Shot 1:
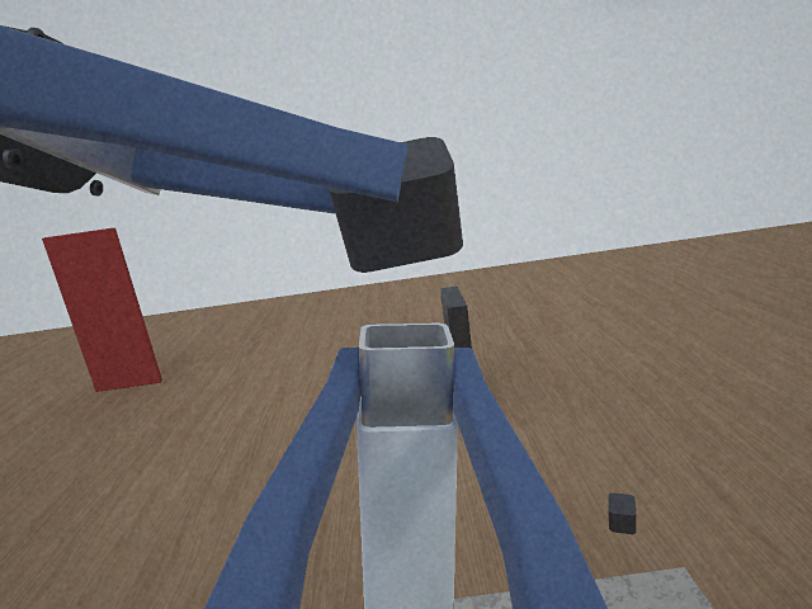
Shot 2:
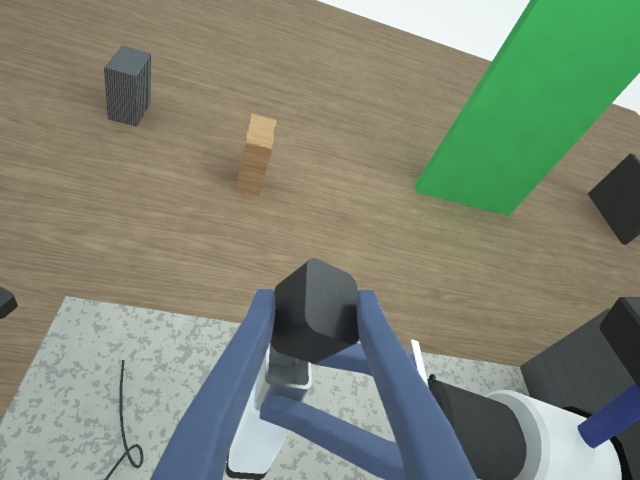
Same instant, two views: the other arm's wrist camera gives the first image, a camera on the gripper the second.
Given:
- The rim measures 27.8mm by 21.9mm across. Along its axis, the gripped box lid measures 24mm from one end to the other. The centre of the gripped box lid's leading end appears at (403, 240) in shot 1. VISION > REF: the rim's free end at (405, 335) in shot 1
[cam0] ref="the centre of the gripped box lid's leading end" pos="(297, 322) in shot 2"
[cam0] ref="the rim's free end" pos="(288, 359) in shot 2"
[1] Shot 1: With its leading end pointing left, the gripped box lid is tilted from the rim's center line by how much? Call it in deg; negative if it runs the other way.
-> -9
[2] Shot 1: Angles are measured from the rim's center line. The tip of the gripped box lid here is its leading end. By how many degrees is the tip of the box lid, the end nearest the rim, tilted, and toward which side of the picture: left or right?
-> 9° to the right
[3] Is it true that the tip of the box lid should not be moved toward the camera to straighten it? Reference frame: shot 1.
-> No
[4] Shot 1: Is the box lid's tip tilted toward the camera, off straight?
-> No.
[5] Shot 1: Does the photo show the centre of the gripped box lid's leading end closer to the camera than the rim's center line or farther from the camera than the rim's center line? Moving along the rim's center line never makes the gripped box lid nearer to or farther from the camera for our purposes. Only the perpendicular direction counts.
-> farther
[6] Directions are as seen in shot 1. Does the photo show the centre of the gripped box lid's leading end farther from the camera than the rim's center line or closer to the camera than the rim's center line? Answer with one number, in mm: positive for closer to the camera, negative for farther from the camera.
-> -3.3
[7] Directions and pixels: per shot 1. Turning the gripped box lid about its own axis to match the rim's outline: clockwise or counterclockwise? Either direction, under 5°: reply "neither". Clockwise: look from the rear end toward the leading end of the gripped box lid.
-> neither
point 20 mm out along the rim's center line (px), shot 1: (404, 271)
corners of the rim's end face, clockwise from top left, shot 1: (361, 324), (446, 322), (455, 347), (358, 350)
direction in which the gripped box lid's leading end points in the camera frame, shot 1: [0.17, 0.77, 0.61]
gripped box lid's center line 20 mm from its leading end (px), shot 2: (326, 303)
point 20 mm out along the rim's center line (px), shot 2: (299, 335)
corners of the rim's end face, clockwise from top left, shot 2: (267, 332), (310, 338), (311, 389), (264, 384)
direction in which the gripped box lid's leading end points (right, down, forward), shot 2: [-0.61, 0.49, 0.62]
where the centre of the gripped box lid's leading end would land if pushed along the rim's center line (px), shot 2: (282, 359)
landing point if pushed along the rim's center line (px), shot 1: (404, 331)
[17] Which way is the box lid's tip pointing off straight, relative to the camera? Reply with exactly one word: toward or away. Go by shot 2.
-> away
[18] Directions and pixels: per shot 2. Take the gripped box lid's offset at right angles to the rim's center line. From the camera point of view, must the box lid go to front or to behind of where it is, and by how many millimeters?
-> To behind, 1.1 mm
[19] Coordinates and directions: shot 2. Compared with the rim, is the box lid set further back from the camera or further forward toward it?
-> Further forward
